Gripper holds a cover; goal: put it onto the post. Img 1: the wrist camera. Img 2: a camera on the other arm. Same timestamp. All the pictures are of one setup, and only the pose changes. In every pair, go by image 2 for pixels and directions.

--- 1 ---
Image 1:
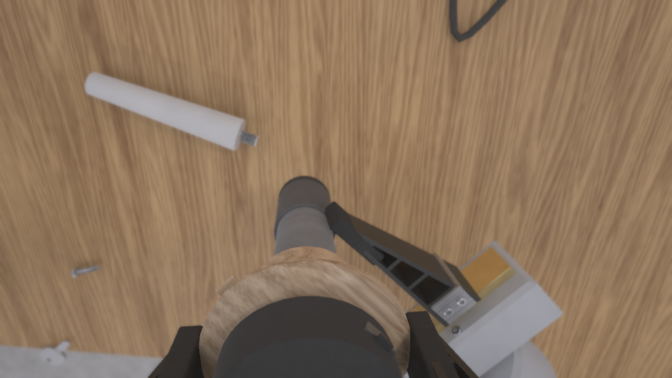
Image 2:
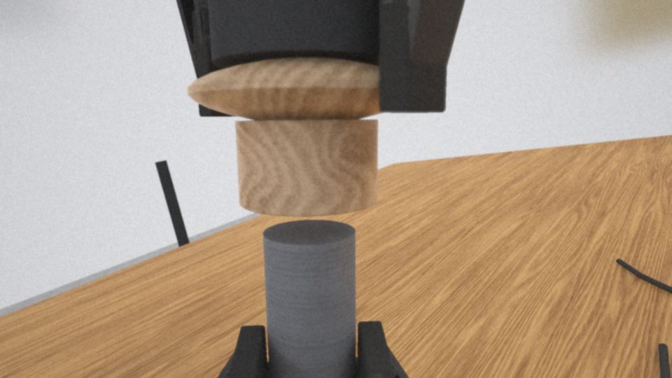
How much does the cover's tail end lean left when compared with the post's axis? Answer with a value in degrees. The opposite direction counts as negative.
-0.1

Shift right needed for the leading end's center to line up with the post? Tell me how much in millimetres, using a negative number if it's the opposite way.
-0.1
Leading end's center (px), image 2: (309, 200)
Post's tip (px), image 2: (309, 230)

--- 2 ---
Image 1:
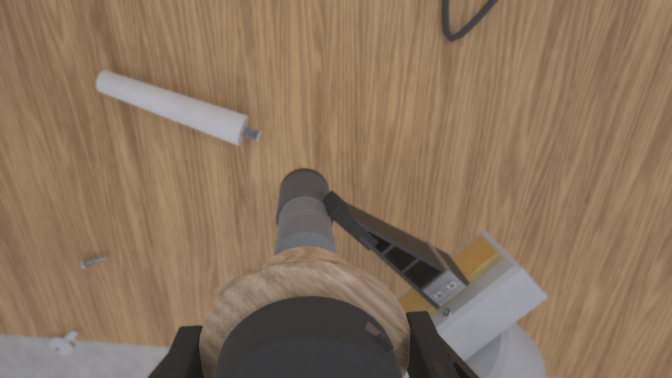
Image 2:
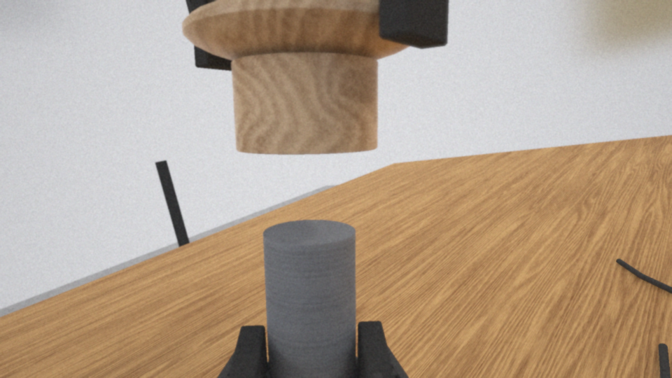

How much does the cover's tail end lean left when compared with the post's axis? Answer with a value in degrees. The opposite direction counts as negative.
0.0

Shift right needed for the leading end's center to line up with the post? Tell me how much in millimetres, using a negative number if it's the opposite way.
0.0
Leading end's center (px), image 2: (307, 148)
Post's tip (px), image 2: (309, 230)

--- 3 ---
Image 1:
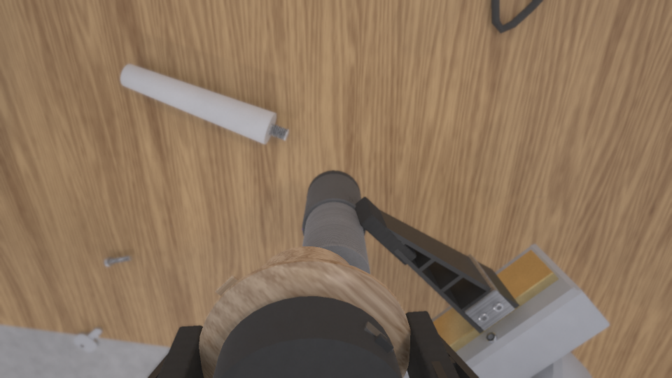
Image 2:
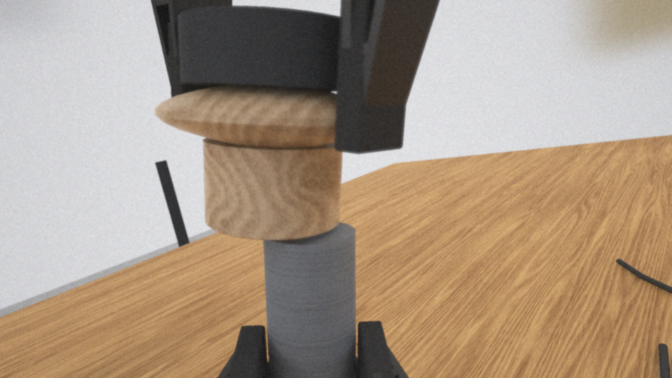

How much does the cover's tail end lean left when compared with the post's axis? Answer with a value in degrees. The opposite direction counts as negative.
-2.9

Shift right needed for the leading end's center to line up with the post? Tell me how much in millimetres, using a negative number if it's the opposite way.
9.6
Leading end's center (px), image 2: (273, 218)
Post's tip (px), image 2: (309, 230)

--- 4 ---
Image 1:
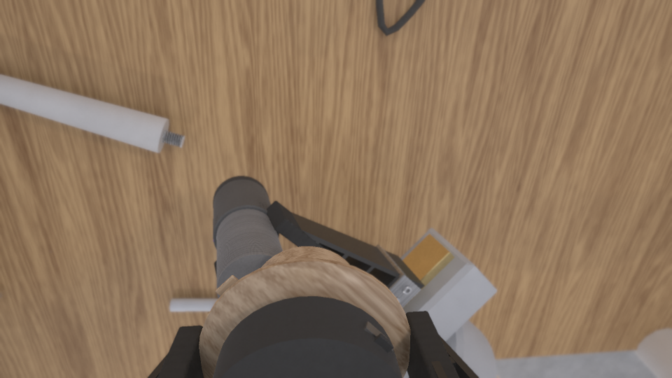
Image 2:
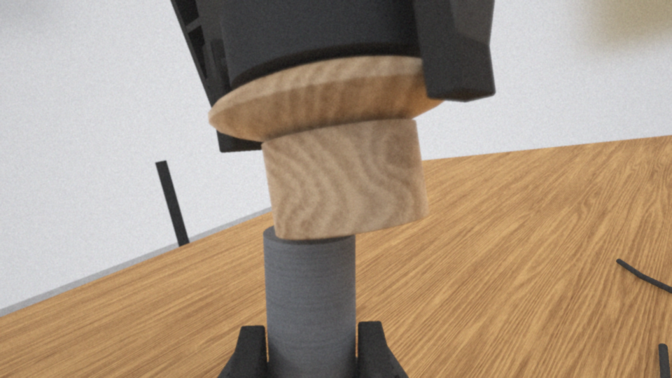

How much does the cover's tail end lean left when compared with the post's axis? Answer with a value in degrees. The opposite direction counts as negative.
7.9

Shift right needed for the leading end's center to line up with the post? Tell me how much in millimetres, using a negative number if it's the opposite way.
-10.8
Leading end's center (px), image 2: (352, 223)
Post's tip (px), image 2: (309, 230)

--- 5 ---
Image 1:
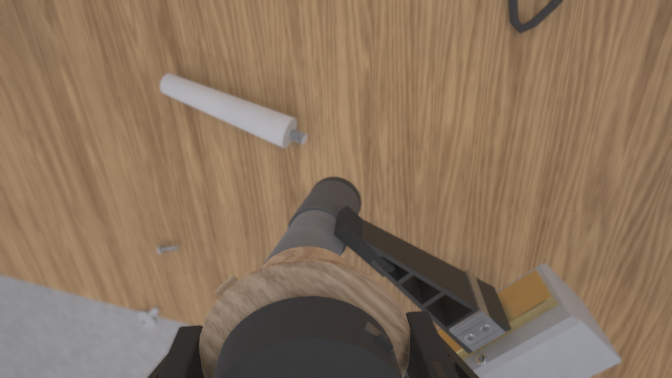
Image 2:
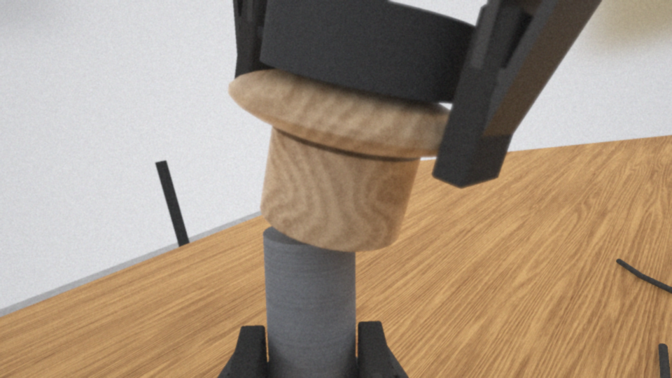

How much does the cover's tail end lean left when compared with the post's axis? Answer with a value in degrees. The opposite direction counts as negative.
-11.6

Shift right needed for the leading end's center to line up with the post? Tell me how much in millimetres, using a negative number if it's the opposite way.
-5.6
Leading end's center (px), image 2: (330, 216)
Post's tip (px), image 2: (309, 230)

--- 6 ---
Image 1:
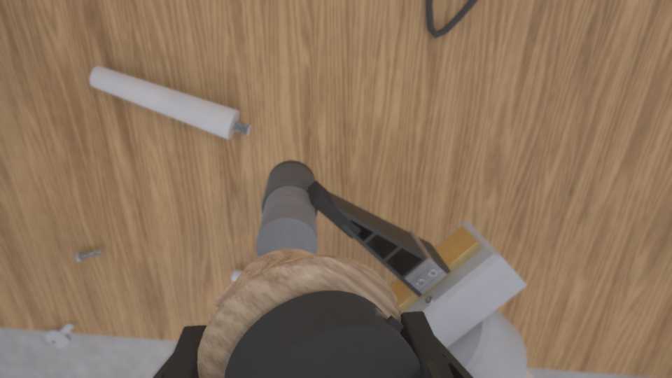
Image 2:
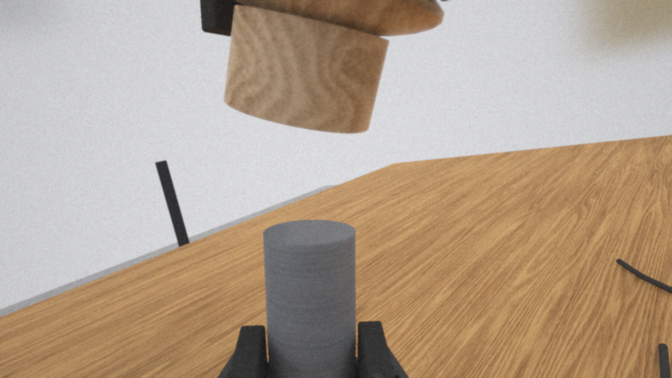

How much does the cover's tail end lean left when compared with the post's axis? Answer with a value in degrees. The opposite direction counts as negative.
-11.8

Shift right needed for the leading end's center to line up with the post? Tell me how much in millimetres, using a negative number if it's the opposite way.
2.3
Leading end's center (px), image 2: (297, 113)
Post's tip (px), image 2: (309, 230)
